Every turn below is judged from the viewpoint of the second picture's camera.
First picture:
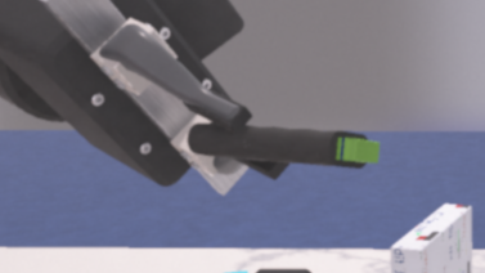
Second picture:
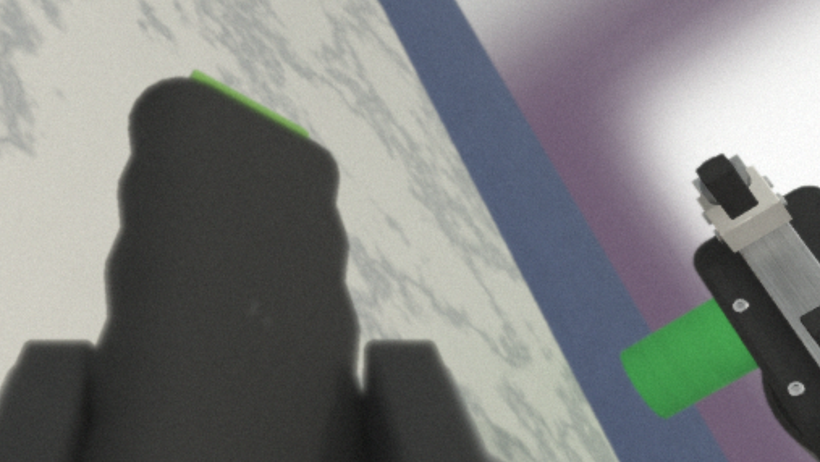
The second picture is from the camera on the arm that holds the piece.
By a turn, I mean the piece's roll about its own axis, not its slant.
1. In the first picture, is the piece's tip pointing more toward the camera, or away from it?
Toward
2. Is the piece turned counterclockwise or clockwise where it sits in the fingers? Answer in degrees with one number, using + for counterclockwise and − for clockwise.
-32
